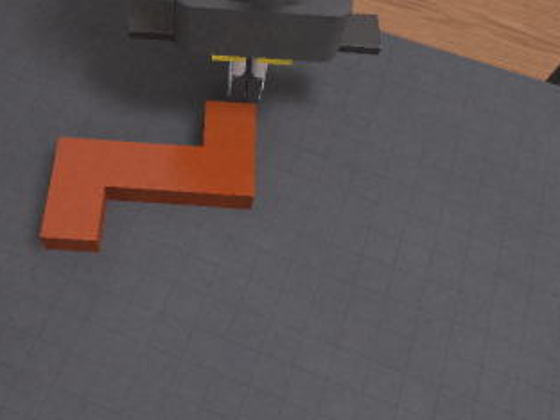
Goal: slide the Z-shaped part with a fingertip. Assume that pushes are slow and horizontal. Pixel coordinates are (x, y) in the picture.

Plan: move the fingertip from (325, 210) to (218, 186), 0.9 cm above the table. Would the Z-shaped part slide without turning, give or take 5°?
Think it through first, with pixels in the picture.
In the picture, it goes mostly left.
The center of mass is at (155, 173).
The push's line passes through the center of mass.
Pushing left, through the center of mass, slides it with almost no turn.
Answer: Yes
